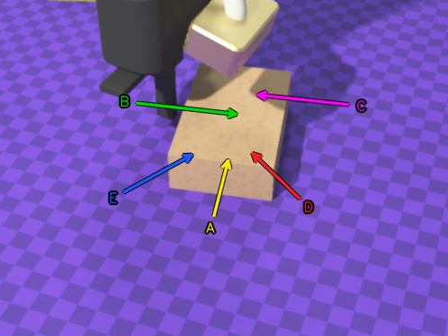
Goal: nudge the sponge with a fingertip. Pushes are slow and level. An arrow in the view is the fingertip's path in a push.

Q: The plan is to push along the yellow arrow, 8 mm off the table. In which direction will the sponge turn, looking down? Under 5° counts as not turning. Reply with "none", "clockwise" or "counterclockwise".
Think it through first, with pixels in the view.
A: The push goes from (214, 215) to (228, 160).
In the view, it goes mostly up.
The center of mass is at (233, 127). Projected to the push's height, it's at (233, 134).
The push's line passes through the center of mass.
Pushing up, through the center of mass, slides it with almost no turn.
Answer: none
